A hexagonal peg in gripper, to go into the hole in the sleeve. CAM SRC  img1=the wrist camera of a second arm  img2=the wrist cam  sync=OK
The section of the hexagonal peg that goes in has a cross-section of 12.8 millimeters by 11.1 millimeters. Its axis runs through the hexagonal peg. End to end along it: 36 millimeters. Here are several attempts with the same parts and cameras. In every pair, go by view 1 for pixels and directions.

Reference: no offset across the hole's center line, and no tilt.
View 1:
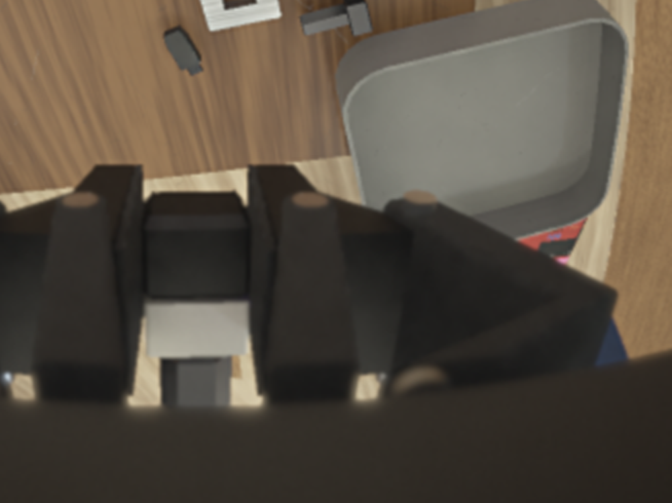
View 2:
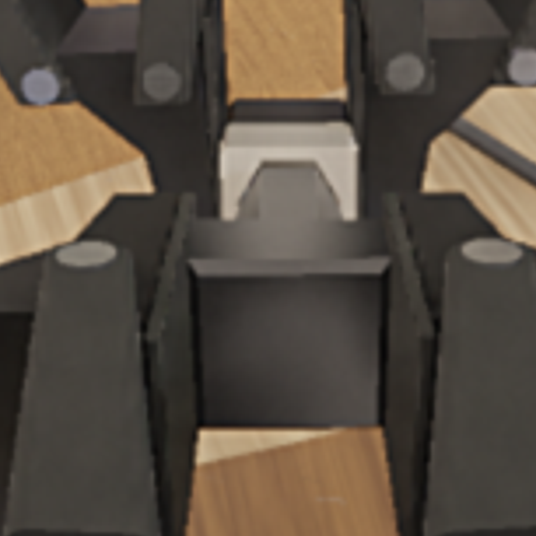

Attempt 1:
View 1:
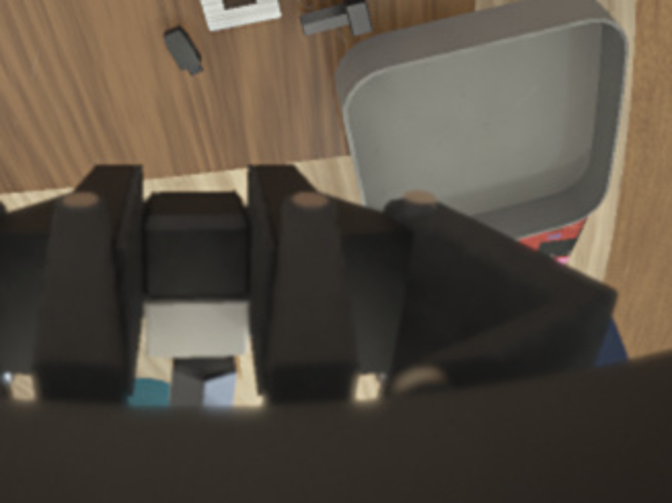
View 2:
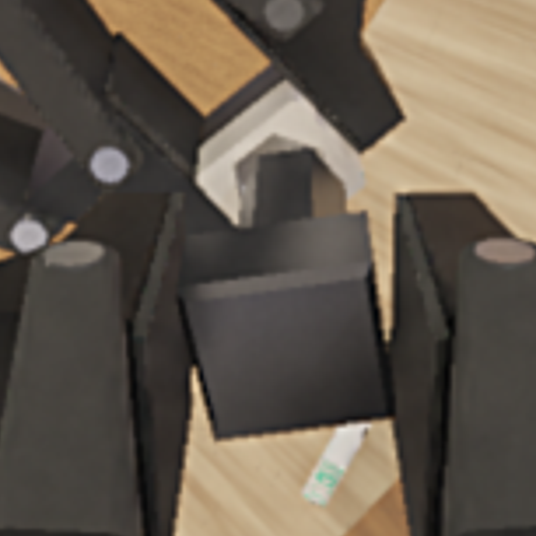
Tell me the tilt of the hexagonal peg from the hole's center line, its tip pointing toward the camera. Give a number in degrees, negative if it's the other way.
0.0

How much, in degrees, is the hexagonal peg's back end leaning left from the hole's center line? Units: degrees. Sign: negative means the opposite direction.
4.4
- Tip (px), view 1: (204, 357)
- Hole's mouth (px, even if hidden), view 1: (195, 333)
